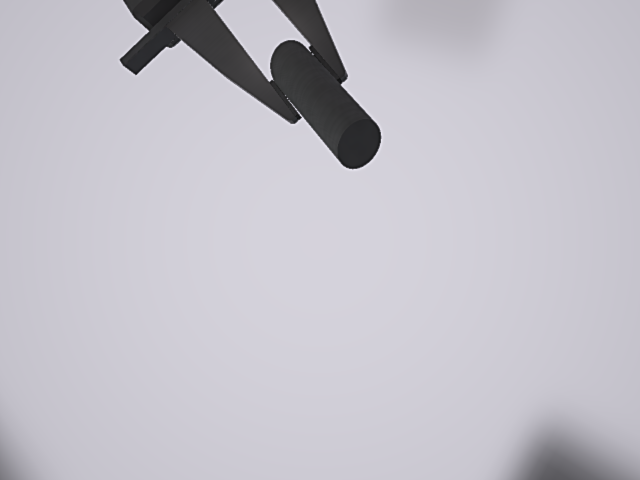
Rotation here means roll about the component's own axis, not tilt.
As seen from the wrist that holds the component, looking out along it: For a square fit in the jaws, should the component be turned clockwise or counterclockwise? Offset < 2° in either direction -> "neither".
Clockwise
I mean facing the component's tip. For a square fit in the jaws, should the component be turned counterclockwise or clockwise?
Counterclockwise
